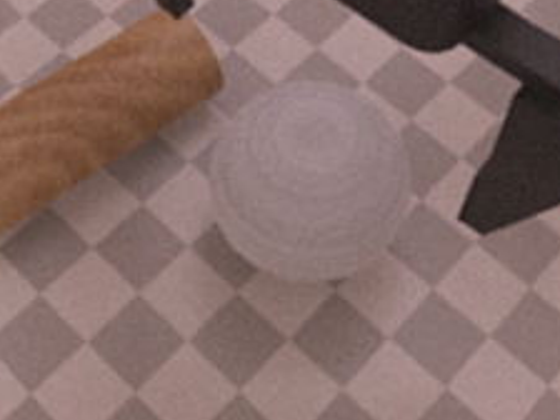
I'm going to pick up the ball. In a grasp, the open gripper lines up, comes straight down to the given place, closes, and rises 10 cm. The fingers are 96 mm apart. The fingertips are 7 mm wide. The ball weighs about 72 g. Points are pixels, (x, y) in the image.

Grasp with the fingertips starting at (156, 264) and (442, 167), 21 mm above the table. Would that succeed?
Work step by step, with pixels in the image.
Way in: clear.
The fingers overlap it by 40 mm from their tips.
Width at the pads: 60 mm
Once gripped, the pads press on it about 10° from head-on.
Weight: about 72 g
Center of mass: (308, 180), 6 mm horizontally from the middle of where it's gripped
The pads can hold that.
Answer: Yes
